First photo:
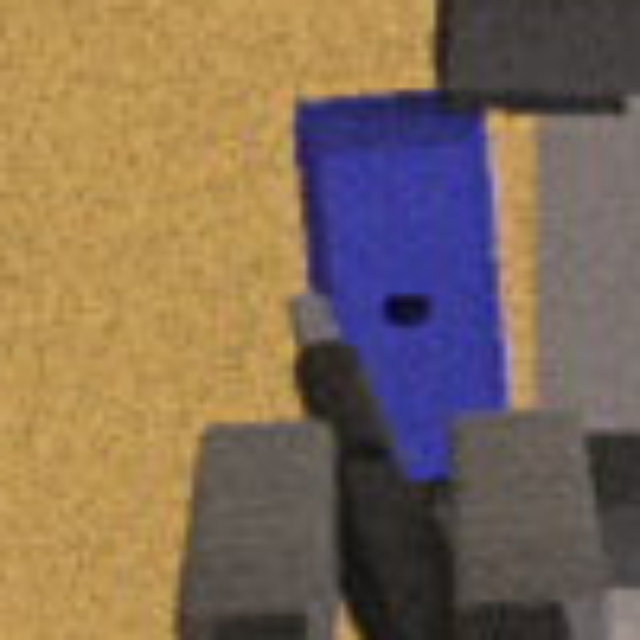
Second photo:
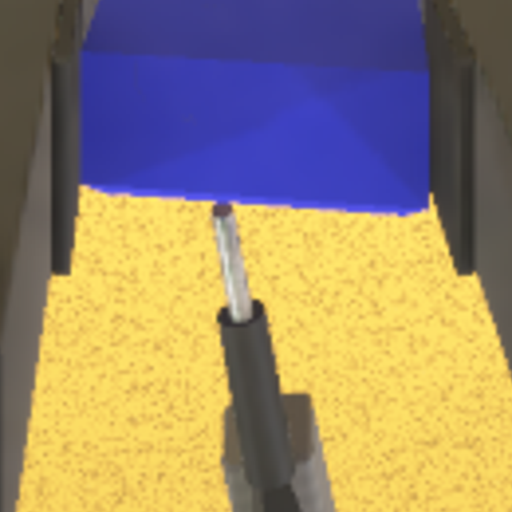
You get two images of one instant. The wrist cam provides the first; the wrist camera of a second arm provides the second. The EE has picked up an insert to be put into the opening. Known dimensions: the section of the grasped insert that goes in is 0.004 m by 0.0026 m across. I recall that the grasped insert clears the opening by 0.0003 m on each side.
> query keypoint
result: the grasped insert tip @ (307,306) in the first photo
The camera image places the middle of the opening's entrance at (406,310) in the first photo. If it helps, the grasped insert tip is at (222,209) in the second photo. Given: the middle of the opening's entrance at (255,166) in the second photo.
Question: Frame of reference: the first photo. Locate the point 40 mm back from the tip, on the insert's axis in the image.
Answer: (395,573)
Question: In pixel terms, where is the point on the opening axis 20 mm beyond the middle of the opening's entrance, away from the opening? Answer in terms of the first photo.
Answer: (415,379)
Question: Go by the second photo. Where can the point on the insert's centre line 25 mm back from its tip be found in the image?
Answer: (266,446)
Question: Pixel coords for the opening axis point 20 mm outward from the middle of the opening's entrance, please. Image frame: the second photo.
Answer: (255,349)
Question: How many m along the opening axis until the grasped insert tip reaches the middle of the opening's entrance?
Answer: 0.0106 m
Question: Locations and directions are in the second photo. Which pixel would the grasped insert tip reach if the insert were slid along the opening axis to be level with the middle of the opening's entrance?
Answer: (221,118)
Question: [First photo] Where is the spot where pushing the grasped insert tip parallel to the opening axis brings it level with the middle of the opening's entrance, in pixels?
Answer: (308,273)
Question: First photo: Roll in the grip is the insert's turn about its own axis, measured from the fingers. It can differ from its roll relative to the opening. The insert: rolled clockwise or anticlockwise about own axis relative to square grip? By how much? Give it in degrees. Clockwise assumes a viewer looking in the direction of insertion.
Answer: Can't tell exactly from this view: somewhere between 44° clockwise and 9° clockwise. I'd look again from closer, or from another side.
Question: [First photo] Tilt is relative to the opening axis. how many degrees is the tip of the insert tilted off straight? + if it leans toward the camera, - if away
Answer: +12°
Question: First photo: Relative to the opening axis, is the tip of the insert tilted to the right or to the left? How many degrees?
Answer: Left, 9°
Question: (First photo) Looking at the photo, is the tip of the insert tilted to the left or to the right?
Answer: To the left.
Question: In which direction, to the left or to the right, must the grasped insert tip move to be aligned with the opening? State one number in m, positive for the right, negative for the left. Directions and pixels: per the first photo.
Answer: 0.0089
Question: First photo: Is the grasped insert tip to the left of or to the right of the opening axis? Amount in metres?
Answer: Left, 0.0089 m
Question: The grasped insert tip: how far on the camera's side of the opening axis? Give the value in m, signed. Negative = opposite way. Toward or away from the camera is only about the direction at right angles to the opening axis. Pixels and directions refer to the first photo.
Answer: 0.0040
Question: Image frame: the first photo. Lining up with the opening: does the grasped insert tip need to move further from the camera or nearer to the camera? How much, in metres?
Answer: Further, 0.0040 m
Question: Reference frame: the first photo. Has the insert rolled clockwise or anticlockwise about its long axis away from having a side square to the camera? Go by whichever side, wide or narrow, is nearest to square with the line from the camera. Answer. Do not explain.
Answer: Clockwise
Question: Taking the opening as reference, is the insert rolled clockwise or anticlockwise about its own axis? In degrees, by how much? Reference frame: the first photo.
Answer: Hard to tell from this view: probably between 41° clockwise and 6° clockwise. I'd look again from closer, or from another side.
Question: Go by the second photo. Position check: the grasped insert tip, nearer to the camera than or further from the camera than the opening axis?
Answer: Further
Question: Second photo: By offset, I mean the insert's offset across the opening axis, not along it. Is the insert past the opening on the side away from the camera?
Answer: Yes
